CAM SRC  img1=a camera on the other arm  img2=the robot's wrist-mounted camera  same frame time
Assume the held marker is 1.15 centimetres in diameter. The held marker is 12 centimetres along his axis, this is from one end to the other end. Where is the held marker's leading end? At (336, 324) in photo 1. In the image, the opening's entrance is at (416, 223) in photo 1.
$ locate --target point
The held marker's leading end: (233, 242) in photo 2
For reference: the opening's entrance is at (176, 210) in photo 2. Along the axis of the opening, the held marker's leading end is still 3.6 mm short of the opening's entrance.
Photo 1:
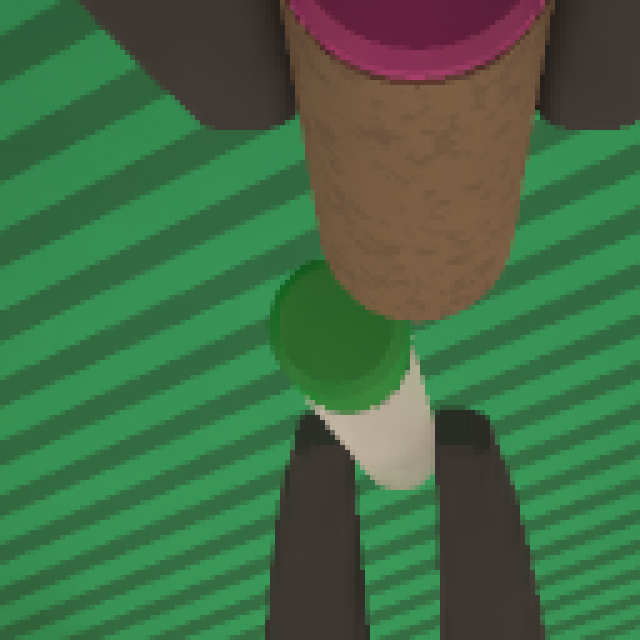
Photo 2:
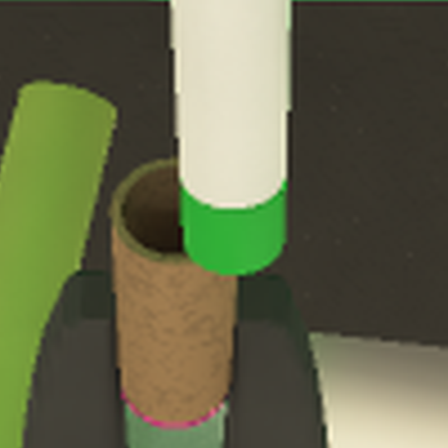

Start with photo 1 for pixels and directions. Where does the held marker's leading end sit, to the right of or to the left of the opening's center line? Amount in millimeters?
Left, 7.2 mm
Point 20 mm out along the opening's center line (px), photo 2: (177, 104)

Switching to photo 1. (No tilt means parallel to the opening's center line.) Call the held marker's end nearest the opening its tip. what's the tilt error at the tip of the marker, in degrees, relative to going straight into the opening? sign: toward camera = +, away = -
+7°

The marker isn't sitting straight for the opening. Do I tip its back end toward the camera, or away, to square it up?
Toward
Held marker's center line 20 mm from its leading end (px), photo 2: (232, 117)
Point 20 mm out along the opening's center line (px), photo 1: (416, 304)
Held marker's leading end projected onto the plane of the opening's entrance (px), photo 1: (333, 310)

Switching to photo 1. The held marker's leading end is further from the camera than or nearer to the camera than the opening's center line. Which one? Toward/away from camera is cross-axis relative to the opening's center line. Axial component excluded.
Nearer

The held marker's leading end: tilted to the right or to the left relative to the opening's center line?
Left

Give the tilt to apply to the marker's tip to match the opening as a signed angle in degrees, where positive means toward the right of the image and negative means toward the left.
+3°
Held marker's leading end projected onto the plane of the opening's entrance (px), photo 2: (232, 259)
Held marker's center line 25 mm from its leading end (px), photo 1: (359, 371)
